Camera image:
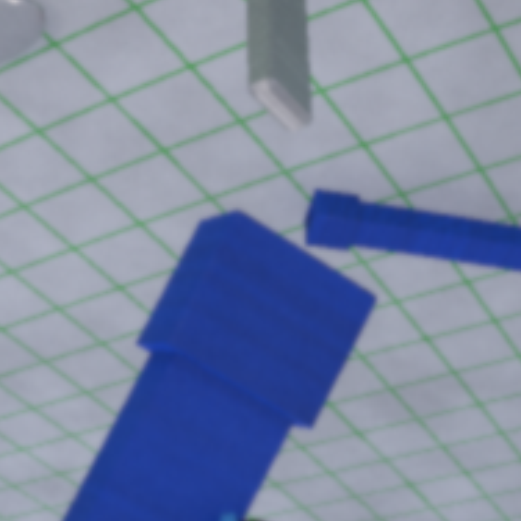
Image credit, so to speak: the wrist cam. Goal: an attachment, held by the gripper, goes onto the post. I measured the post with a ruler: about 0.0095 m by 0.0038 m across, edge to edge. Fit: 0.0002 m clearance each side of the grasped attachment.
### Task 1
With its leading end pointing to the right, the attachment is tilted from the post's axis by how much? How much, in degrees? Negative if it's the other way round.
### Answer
26.8
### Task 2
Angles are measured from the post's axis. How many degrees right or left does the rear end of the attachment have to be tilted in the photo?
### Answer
26.8° right.
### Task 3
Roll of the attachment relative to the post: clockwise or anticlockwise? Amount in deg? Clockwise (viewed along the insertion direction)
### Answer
Anticlockwise, 28.1°
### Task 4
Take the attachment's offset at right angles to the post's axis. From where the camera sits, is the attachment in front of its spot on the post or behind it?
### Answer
in front
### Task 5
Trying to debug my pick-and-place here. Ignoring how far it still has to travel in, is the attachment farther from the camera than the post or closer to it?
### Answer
Closer
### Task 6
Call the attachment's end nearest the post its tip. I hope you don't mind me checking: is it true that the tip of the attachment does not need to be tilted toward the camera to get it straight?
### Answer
Yes
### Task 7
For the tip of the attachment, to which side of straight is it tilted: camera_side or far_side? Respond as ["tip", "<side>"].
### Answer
["tip", "camera_side"]
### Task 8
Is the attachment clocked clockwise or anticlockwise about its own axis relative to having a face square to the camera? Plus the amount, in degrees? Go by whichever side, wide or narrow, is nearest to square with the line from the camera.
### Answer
Clockwise, 17.5°
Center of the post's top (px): [280, 111]
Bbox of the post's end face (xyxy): [258, 91, 302, 130]
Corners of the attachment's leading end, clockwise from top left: [198, 218], [237, 206], [381, 297], [333, 301]
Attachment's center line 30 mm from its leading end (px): [153, 515]
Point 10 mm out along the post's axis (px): [282, 177]
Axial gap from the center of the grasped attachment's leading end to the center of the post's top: 24 mm
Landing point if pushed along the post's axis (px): [284, 87]
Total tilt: 33.2°
